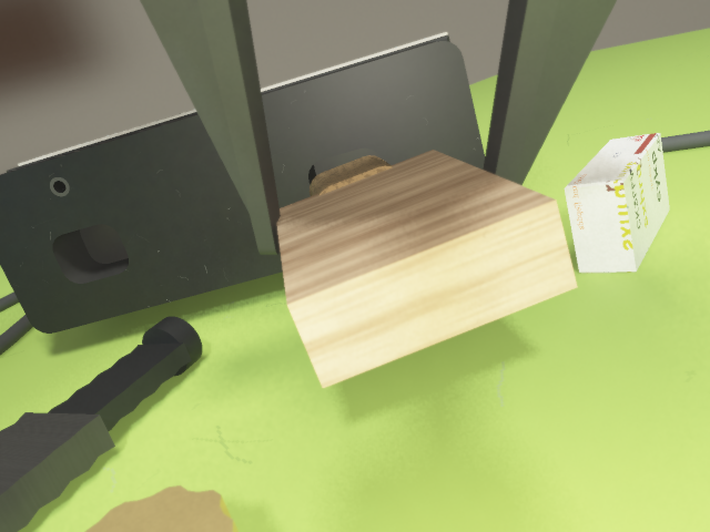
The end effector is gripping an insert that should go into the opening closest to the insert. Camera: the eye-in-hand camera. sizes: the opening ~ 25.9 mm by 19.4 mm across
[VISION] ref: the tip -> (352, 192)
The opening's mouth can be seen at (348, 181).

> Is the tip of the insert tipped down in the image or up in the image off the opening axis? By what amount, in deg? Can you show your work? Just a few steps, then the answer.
Tip at (352, 192)
50 mm back along its center line: (384, 231)
If it were straight, that would be at (345, 241)
The difference has a component of 9.3 px up in the image
At about 4.1 px/mm, that's 9.3 / 4.1 = 2.3 mm
Its tail end leans asin(2.3 / 50) = 3° that way, so its tip points down in the image
Final answer: down, 3°
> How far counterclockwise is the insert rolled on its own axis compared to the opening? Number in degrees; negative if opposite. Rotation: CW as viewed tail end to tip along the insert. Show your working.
Across its tip, its midline runs from (316, 206) to (389, 178)
Matched to the opening, that would run from (315, 204) to (389, 180)
So it's rolled about 3° counterclockwise
Final answer: +3
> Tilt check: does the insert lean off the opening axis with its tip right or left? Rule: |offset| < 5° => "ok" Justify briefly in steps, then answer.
Tip at (352, 192)
50 mm back along its center line: (384, 231)
If it were straight, that would be at (345, 241)
The difference has a component of 38.4 px right
At about 4.29 px/mm, that's 38.4 / 4.29 = 9.0 mm
Its tail end leans asin(9.0 / 50) = 10° that way, so its tip points left
Final answer: left
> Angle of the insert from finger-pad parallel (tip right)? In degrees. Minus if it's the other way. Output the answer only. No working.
-11
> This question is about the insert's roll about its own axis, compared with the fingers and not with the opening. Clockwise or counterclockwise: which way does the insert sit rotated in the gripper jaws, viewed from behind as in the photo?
Counterclockwise
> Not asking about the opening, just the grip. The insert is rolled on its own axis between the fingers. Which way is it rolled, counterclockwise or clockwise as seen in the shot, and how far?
Counterclockwise, 19°
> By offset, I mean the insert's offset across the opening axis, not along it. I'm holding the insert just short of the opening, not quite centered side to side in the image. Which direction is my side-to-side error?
Rightward.
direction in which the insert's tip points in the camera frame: [-0.15, -0.29, 0.94]
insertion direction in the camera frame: [0.03, -0.34, 0.94]
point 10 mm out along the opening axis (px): (347, 188)
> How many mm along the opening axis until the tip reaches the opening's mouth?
Unclear when looking along the axis: probably 1 to 23 mm. A look from the side would settle it.
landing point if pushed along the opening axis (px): (354, 180)
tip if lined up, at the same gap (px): (345, 194)
